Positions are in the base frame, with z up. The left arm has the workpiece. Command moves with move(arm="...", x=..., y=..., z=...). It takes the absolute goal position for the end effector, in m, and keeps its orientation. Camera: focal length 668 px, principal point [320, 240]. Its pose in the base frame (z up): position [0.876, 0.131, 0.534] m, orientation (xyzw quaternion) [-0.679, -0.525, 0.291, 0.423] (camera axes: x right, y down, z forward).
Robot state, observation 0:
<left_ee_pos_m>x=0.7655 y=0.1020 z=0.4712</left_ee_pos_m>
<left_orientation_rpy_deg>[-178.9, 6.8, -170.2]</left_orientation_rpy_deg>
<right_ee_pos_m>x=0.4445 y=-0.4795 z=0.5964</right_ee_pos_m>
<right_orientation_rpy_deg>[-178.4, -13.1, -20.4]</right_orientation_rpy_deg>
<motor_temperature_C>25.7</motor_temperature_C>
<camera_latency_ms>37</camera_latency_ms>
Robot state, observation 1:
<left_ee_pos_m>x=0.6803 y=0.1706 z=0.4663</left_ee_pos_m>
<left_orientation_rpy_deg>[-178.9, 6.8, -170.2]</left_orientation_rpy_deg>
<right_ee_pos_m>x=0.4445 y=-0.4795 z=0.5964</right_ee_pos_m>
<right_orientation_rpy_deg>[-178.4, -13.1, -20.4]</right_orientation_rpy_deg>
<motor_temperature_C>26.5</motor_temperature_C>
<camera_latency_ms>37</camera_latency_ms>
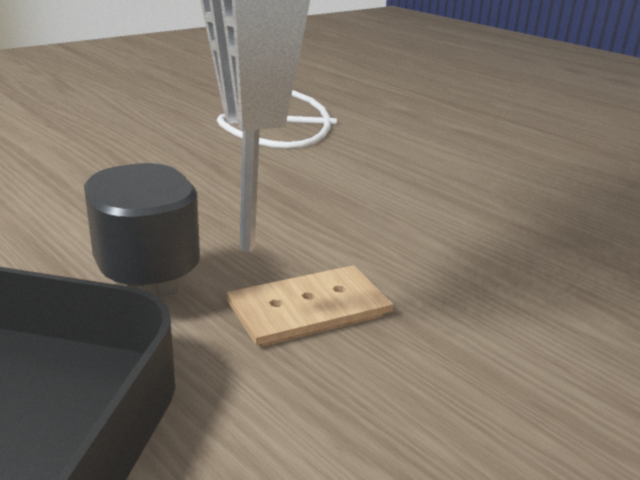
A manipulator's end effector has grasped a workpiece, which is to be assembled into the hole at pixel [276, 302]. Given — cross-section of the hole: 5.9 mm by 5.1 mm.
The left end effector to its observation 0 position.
move(arm="left", x=0.7655, y=0.1020, z=0.4712)
